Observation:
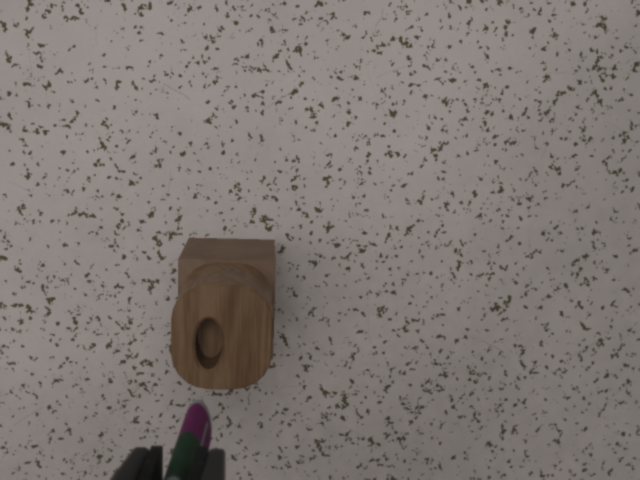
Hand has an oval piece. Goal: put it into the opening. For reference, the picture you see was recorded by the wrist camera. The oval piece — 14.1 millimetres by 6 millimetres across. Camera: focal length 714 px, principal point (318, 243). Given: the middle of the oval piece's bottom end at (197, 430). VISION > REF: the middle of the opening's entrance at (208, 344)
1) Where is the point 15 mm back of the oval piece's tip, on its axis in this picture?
(187, 465)
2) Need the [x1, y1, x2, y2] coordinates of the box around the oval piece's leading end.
[183, 400, 211, 459]
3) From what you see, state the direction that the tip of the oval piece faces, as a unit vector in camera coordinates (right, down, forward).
[-0.03, -0.20, 0.98]
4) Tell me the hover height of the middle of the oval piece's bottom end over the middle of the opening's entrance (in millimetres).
61.8 mm
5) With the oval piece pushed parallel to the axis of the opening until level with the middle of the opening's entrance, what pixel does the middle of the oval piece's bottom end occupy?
(216, 334)
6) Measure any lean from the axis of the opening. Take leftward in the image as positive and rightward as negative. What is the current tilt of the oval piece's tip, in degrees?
-2°
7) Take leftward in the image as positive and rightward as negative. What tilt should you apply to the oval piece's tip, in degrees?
2°
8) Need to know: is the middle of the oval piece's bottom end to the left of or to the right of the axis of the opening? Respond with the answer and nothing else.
right
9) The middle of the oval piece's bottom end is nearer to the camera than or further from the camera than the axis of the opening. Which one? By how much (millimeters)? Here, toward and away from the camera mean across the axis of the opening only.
nearer, 3.6 mm
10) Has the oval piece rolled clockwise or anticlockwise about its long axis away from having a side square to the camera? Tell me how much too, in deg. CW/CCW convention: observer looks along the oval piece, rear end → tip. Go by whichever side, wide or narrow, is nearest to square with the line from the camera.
anticlockwise, 15°
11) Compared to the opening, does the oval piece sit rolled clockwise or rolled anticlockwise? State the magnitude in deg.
0°
